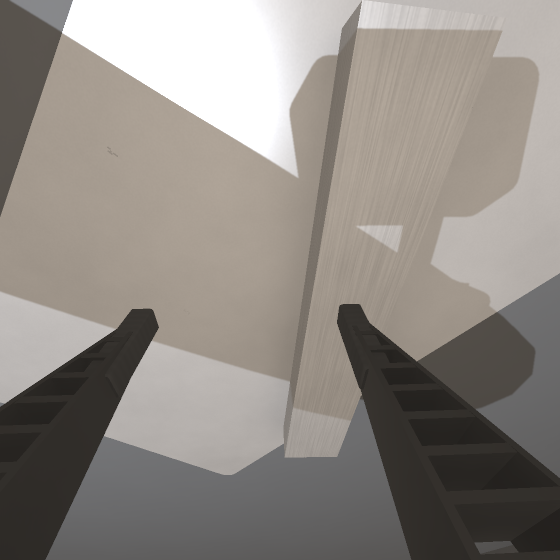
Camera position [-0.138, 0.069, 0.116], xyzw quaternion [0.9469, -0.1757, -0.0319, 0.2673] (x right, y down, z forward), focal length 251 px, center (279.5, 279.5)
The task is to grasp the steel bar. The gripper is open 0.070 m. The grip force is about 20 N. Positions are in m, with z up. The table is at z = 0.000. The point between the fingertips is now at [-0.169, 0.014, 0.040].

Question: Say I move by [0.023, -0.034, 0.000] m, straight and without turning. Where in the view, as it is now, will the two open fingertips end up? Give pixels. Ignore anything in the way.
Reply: [247, 359] and [405, 355]

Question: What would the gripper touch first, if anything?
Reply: Nothing

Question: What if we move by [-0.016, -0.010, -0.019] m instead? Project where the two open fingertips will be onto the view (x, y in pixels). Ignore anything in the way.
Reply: [156, 316] and [301, 312]

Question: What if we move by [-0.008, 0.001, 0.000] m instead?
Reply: [138, 323] and [317, 319]
